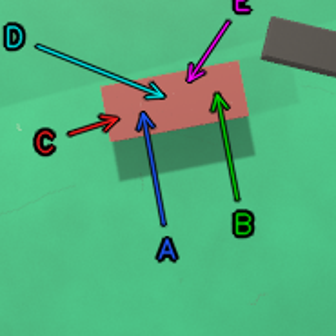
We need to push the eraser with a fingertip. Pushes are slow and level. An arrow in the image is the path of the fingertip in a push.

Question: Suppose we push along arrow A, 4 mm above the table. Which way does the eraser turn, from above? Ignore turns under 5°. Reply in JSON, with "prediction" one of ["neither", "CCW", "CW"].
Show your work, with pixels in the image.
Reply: The push goes from (163, 224) to (143, 113).
In the image, it goes mostly up.
The center of mass is at (175, 101).
The push's line passes left of the center of mass.
Pushing up, left of the center of mass, turns it clockwise.
Answer: {"prediction": "CW"}
